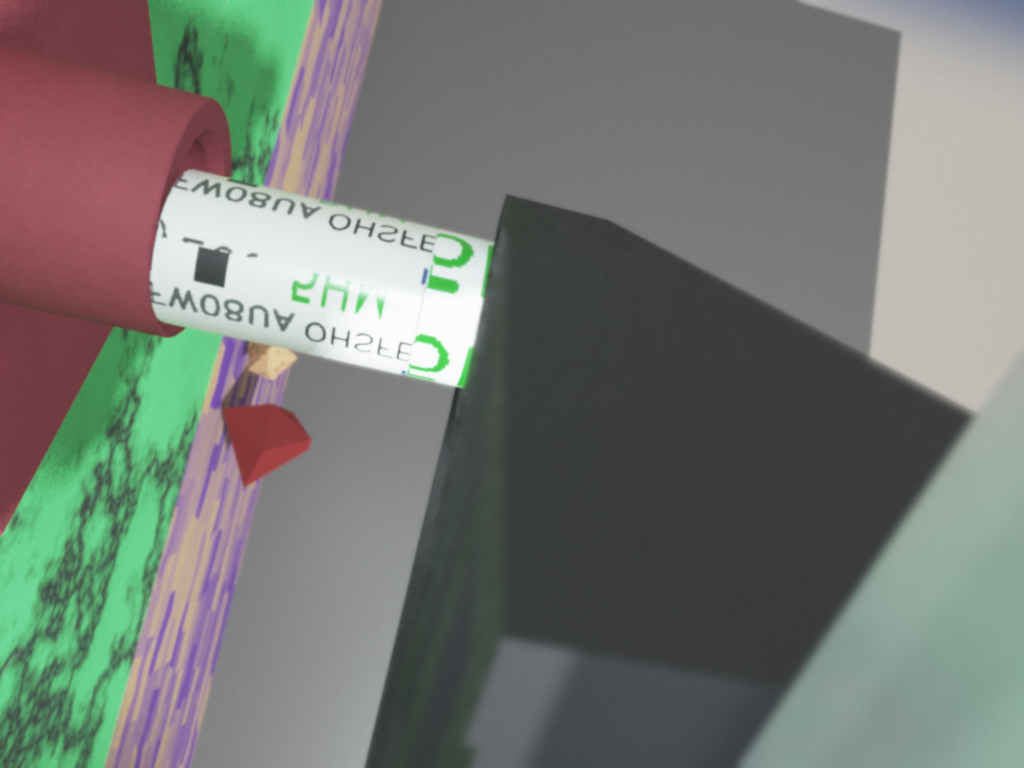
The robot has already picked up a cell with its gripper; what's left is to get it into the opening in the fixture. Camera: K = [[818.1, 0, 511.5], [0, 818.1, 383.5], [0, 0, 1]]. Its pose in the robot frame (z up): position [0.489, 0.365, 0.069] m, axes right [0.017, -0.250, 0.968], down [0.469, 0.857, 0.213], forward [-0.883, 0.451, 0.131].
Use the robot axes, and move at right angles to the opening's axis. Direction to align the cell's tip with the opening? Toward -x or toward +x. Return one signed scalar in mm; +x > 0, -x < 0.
-8

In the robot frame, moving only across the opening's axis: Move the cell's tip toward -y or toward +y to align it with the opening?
-y

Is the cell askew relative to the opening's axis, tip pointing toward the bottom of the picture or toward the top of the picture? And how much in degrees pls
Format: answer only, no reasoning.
0°

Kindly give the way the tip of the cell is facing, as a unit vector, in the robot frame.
[0.00, 0.00, -1.00]

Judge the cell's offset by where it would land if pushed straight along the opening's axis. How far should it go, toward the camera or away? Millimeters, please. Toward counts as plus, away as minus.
-7 mm

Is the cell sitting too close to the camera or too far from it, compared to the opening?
Too close

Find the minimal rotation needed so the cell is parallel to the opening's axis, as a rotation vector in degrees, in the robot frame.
[0, 0, 0]

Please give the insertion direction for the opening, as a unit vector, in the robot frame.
[0.00, 0.00, -1.00]
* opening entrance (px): (196, 221)
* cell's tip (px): (177, 246)
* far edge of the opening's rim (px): (215, 227)
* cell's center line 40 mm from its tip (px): (465, 312)
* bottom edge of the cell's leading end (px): (162, 321)
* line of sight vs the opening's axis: 75°
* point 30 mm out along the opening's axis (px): (402, 269)
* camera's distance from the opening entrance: 12.8 cm
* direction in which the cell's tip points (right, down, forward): [-0.97, -0.21, -0.13]

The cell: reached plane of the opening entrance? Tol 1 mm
yes
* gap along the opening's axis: 0 mm
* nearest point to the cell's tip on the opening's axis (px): (197, 221)
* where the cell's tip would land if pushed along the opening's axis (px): (176, 245)
